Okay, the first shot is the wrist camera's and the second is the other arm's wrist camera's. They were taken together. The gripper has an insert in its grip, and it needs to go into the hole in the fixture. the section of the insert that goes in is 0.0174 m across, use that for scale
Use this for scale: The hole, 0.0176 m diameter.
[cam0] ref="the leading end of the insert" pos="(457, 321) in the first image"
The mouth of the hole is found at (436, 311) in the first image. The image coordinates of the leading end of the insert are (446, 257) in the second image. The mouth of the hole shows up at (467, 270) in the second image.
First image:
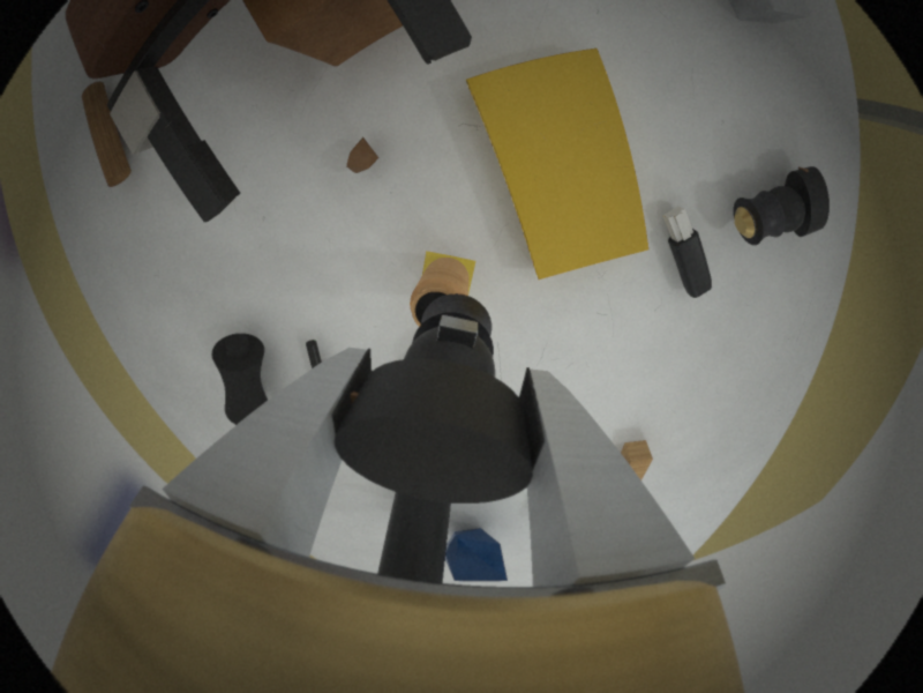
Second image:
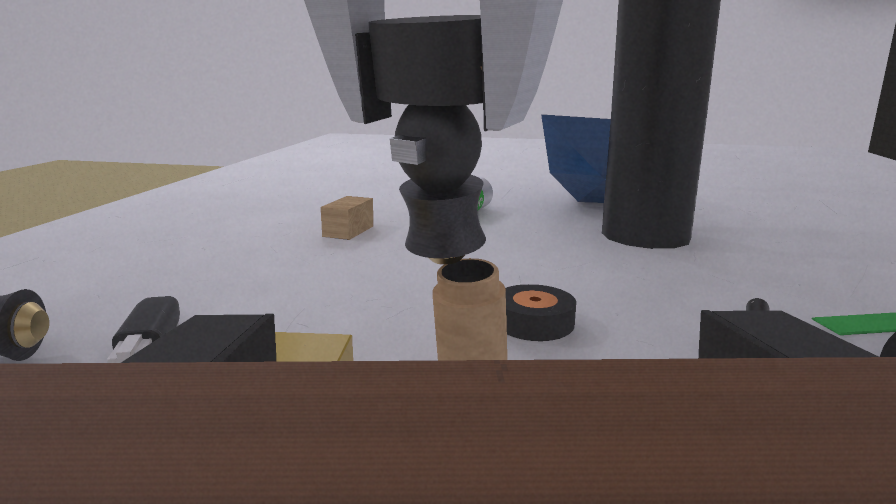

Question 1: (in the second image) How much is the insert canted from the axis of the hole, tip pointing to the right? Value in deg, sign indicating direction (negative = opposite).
+0.2

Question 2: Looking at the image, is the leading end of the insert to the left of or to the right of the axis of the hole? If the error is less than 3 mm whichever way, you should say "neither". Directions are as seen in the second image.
Left

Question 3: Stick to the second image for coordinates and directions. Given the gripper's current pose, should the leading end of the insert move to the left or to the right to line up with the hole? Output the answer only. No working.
Right

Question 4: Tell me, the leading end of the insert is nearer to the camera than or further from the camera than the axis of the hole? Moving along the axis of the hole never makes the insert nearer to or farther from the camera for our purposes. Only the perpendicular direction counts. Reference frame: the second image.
Further

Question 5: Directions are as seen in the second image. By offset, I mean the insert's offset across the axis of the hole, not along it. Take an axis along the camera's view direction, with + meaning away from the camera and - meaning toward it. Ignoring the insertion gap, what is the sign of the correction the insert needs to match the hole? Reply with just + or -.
-

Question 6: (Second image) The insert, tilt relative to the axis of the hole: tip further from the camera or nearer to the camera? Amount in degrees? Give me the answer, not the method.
Further, 1.5 degrees

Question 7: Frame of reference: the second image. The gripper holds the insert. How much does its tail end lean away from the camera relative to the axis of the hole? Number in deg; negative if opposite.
-1.5
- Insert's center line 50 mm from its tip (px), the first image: (445, 392)
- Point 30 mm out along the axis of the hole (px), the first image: (425, 346)
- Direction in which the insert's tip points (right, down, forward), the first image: [0.06, -0.45, 0.89]
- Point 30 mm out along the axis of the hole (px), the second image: (462, 184)
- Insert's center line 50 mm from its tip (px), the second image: (435, 111)
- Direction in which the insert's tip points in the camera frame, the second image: [0.07, 0.91, 0.41]
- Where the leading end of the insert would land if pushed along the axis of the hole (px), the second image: (447, 263)
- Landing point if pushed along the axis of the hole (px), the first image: (457, 319)

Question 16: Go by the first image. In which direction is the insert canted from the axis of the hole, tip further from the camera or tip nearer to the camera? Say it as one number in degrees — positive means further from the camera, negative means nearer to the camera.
+1.3
